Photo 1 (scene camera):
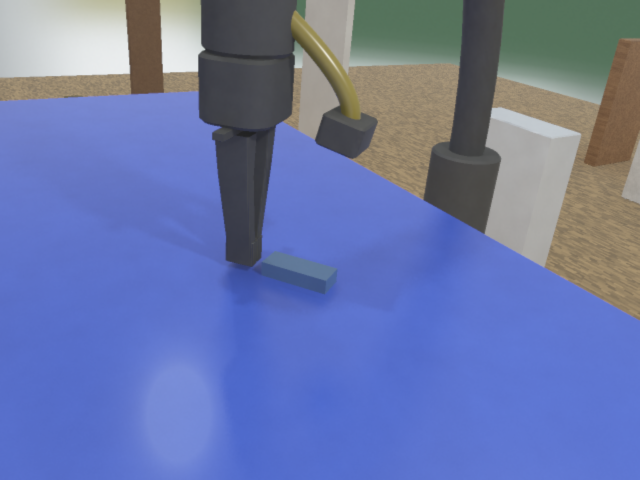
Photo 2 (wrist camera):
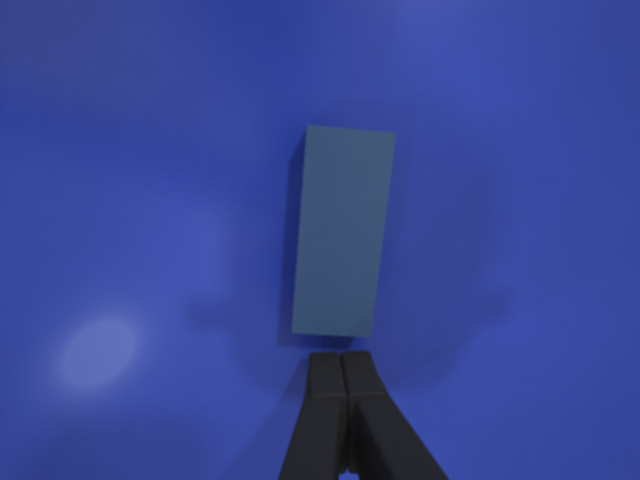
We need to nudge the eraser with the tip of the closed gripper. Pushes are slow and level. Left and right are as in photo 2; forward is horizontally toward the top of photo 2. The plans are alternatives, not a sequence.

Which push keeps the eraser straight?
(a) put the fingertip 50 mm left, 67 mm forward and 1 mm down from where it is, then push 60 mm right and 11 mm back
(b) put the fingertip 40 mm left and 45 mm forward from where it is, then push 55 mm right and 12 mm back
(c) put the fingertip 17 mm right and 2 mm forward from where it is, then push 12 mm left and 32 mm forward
(c)

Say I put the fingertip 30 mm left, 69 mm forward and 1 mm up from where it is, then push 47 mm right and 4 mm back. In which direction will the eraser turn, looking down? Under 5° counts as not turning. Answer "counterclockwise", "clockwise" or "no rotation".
clockwise

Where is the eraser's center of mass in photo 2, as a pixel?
[338, 233]

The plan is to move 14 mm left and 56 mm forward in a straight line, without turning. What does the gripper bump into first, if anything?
The eraser

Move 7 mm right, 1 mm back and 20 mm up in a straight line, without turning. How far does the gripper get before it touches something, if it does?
All the way

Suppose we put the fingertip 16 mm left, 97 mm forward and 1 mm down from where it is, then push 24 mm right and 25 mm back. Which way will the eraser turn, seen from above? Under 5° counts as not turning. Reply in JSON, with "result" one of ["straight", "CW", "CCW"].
{"result": "CW"}

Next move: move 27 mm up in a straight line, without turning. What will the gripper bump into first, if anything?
Nothing
